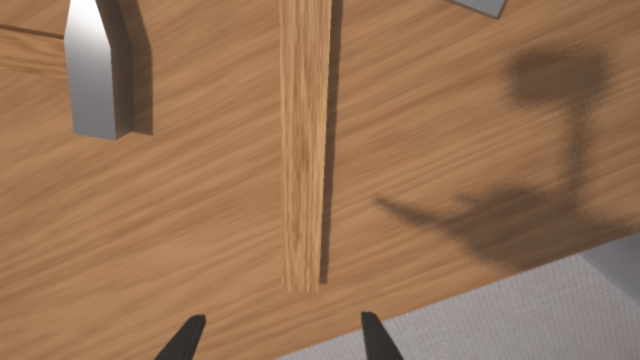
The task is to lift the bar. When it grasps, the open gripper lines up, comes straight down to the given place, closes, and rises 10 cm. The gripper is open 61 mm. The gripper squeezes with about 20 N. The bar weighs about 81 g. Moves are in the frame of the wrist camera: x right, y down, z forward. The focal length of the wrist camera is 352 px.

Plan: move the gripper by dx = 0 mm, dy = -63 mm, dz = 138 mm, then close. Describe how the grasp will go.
The fingers miss it, and close on air.

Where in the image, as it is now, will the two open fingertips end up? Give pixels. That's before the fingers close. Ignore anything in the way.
(263, 169) and (340, 167)

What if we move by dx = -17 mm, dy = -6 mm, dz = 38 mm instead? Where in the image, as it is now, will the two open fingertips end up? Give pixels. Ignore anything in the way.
(197, 276) and (319, 274)

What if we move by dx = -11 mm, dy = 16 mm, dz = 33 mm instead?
(206, 324) and (331, 322)
